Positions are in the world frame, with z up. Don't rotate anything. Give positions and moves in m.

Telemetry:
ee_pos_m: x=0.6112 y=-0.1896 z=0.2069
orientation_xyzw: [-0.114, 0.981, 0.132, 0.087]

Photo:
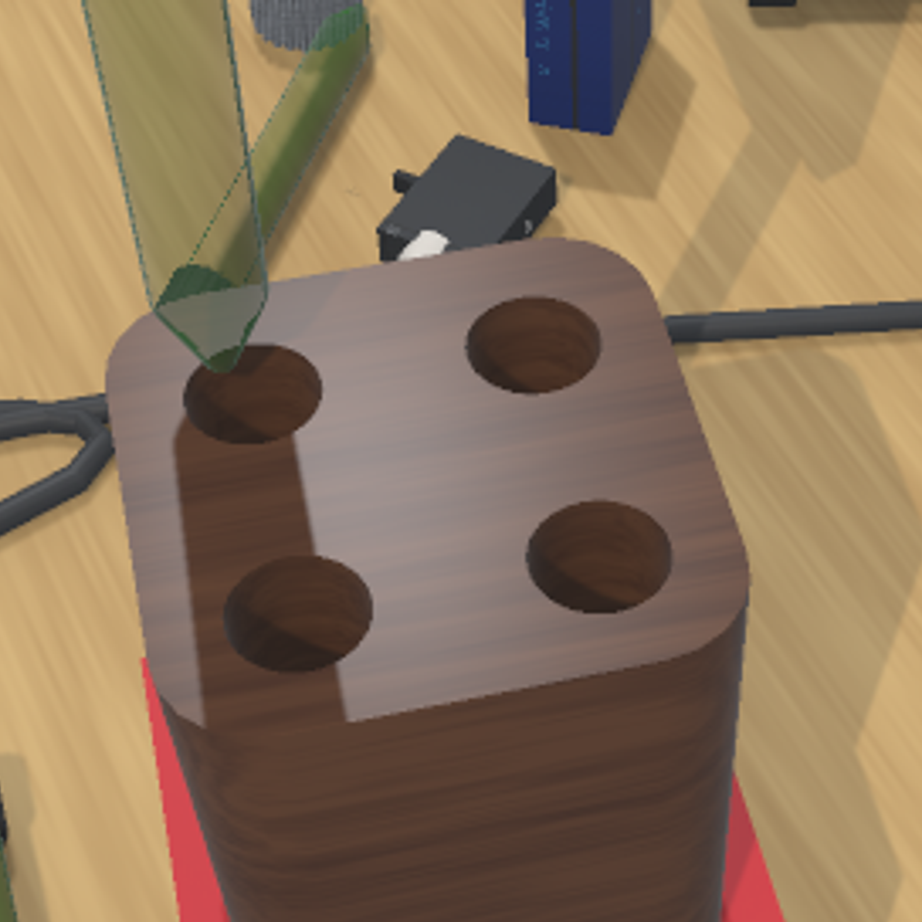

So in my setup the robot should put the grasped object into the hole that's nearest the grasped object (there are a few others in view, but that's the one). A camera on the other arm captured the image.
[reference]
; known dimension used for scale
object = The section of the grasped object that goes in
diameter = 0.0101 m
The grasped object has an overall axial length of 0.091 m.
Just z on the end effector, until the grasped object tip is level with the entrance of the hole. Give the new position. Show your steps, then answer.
Now at x=0.6112 y=-0.1896 z=0.2069
Move by x=0.0000 y=0.0000 z=-0.0003
x: 0.6112 + 0.0000 = 0.6112
y: -0.1896 + 0.0000 = -0.1896
z: 0.2069 - 0.0003 = 0.2066
So: x=0.6112 y=-0.1896 z=0.2066
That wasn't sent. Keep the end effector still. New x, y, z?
x=0.6112 y=-0.1896 z=0.2069
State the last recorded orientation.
[-0.114, 0.981, 0.132, 0.087]
